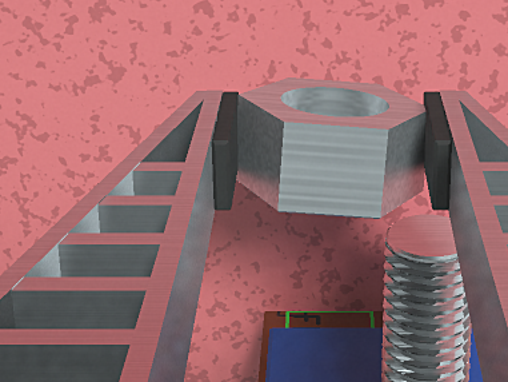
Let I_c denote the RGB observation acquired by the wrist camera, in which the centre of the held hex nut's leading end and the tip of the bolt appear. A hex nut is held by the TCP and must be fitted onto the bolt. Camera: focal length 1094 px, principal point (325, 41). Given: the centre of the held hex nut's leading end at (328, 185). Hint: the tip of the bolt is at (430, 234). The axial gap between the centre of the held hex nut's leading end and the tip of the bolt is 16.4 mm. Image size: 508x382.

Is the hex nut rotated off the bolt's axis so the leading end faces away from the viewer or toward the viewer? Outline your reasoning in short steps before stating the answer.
If it were straight, the hex nut would be seen about 63° from end-on
It's seen about 70° from end-on
Its rear end leans 70 - 63 = 7° away from the viewer, so its leading end points toward the viewer
So: Toward
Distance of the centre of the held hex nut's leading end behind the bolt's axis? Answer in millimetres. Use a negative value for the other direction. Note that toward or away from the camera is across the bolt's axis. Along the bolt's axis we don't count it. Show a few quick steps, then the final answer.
Leading end at (328, 185), bolt at (430, 234)
Gap along the axis ≈ 16.4 mm
Pushed straight on, it lands at (328, 277)
Its miss has a component of 46.1 px toward the viewer
Scale that way ≈ 3.12 px/mm
Offset = 46.1 / 3.12 = 14.8 mm
So: -14.8
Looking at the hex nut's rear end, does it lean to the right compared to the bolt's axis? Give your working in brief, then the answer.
Leading end at (328, 185)
10 mm back along its center line: (333, 124)
If it were straight, that would be at (328, 126)
The difference has a component of 4.5 px to the right
At about 6.54 px/mm, that's 4.5 / 6.54 = 0.7 mm
Its rear end leans asin(0.7 / 10) = 4° that way, so its leading end points to the left
So: Yes
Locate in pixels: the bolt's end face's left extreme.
(388, 233)
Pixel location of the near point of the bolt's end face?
(431, 256)
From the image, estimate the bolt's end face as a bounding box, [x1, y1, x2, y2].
[388, 214, 472, 256]
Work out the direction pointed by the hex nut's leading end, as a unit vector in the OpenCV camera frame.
[-0.08, 0.97, 0.21]
